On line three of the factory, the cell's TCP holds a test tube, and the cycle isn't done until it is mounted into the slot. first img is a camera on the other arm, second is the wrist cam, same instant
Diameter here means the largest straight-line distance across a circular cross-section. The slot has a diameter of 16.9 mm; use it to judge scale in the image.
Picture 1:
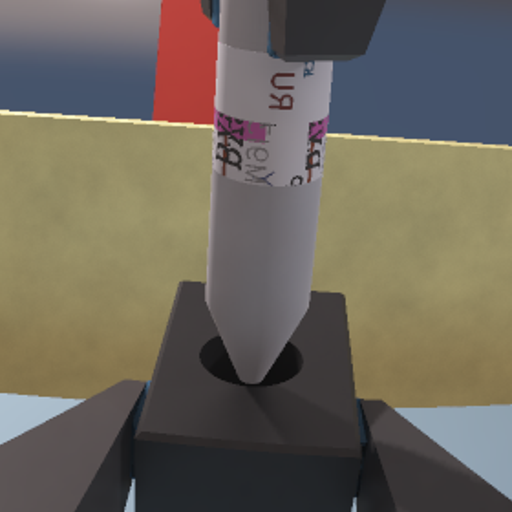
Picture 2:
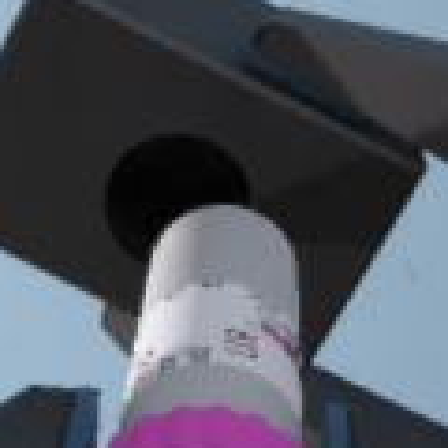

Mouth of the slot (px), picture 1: (251,357)
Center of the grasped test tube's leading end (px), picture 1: (251,376)
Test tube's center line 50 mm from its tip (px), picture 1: (275,58)
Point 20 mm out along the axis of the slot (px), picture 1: (260,246)
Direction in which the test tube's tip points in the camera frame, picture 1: [-0.05, 0.96, 0.29]
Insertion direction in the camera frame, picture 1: [-0.05, 0.96, 0.29]
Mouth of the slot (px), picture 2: (178,204)
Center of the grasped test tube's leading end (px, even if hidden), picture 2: (227,228)
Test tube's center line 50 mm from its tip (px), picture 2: (211,432)
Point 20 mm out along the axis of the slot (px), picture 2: (167,270)
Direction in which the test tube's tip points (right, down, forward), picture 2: [0.09, -0.15, 0.98]
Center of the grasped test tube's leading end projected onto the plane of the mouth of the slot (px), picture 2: (227,227)
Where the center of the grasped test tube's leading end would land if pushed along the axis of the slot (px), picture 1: (250,378)
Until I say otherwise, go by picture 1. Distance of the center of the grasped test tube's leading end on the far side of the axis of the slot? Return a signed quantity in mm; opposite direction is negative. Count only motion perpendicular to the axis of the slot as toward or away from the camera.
-6.2
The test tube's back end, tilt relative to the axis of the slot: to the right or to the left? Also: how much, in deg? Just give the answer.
0 deg
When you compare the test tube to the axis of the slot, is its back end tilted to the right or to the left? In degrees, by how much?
0 deg
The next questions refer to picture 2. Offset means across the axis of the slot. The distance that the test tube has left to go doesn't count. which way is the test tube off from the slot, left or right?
right
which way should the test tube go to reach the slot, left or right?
left
